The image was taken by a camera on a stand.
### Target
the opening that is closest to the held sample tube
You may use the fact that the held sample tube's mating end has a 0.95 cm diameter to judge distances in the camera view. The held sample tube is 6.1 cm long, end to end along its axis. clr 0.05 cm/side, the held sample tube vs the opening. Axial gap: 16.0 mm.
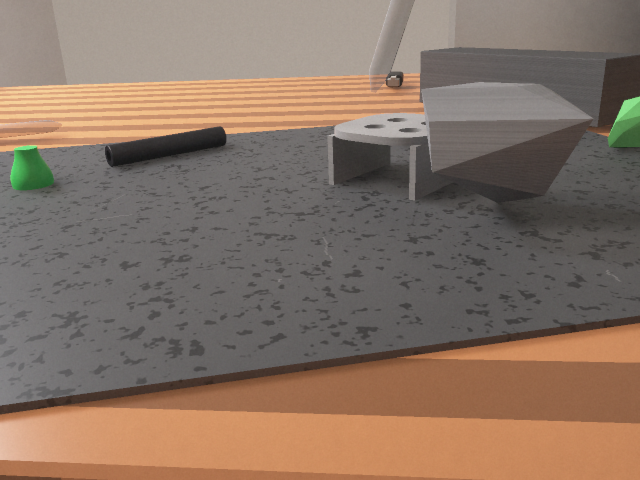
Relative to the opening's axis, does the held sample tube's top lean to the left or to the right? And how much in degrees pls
right, 18 deg
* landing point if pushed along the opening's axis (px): [373, 126]
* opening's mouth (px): [375, 126]
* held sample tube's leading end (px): [373, 91]
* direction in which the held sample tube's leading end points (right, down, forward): [-0.24, 0.79, 0.56]
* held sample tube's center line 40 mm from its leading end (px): [401, 3]
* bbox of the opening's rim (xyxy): [364, 124, 386, 128]
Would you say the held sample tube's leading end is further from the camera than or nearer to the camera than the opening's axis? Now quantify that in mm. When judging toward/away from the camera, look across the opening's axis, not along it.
Can't tell exactly from this view: somewhere between 4.0 mm nearer and 7.0 mm further. A closer look or another angle would help.
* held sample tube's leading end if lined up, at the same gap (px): [375, 91]
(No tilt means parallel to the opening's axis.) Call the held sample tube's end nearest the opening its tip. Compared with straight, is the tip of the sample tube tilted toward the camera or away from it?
The tip is tilted 12° away from the camera.
